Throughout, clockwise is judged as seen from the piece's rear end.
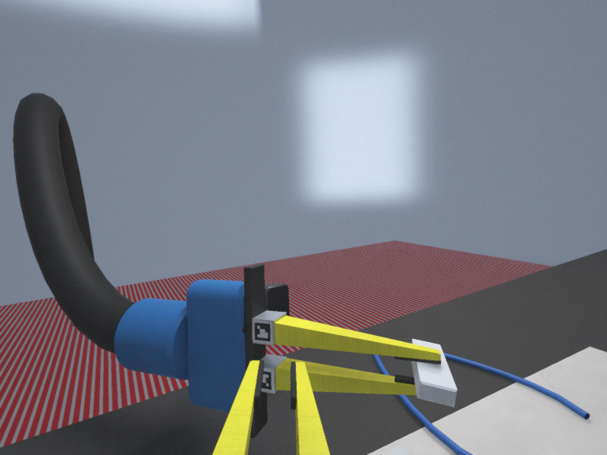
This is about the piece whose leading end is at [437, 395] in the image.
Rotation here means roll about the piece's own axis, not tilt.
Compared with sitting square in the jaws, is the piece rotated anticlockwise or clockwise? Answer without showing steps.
anticlockwise
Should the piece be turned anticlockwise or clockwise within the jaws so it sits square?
clockwise
